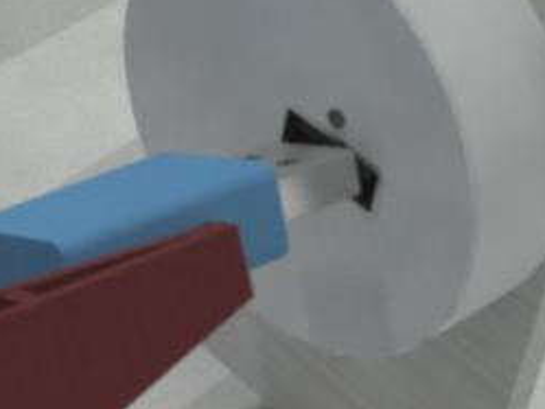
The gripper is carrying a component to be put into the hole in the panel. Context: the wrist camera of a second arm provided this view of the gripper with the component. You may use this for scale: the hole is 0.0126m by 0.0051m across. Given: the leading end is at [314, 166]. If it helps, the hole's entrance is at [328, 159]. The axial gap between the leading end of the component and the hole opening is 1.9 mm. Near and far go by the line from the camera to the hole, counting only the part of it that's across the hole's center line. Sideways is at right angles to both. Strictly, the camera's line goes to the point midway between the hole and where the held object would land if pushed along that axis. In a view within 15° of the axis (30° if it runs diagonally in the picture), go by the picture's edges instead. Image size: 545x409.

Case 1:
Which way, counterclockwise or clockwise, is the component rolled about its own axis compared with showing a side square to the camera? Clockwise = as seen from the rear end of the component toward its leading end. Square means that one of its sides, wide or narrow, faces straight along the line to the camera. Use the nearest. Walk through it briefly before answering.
Across its leading end, its midline runs from [310, 144] to [318, 188]
Square to the camera, that would run from [306, 145] to [323, 188]
So it's rolled about 18° clockwise
So: clockwise

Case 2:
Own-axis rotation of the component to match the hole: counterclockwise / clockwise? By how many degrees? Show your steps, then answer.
Across its leading end, its midline runs from [310, 144] to [318, 188]
Matched to the hole, that would run from [319, 148] to [309, 184]
So it's rolled about 32° counterclockwise
So: 32° clockwise

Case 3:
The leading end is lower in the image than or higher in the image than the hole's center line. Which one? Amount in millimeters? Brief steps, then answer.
Leading end at [314, 166], hole at [328, 159]
Gap along the axis ≈ 1.9 mm
Pushed straight in, it lands at [328, 159]
Its miss has a component of 0.2 px down in the image
Scale that way ≈ 10.21 px/mm
Offset = 0.2 / 10.21 = 0.0 mm
So: 0.0 mm

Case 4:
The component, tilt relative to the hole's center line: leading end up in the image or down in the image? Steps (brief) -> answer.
Leading end at [314, 166]
30 mm back along its center line: [77, 258]
If it were straight, that would be at [81, 286]
The difference has a component of 27.4 px up in the image
At about 11.22 px/mm, that's 27.4 / 11.22 = 2.4 mm
Its rear end leans asin(2.4 / 30) = 5° that way, so its leading end points down in the image
So: down

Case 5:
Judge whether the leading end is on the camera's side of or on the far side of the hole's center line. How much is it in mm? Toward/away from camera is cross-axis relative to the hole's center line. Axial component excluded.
0.0 mm

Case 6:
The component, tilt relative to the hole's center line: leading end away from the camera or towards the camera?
away

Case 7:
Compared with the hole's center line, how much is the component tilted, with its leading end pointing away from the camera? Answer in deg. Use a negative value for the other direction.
3

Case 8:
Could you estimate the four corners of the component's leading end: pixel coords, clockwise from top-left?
[269, 141], [354, 148], [362, 193], [277, 184]

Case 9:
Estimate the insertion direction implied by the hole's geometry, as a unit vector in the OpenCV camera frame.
[0.79, -0.31, 0.52]

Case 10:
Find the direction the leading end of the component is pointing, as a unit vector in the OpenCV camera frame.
[0.81, -0.22, 0.55]

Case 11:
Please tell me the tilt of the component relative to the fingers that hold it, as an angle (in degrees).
4
